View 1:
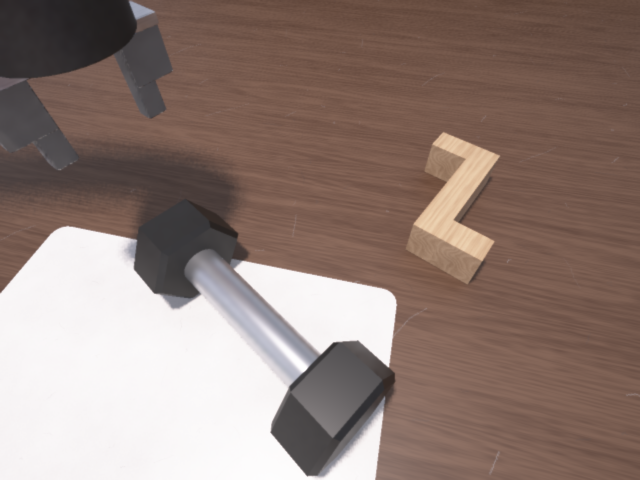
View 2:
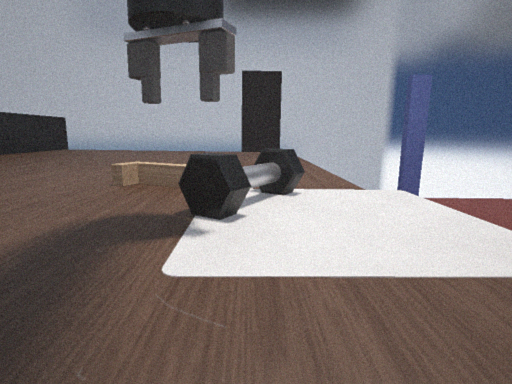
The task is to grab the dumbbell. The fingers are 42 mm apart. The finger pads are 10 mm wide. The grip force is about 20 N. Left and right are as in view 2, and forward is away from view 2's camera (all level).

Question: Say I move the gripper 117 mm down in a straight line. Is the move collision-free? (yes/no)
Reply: no
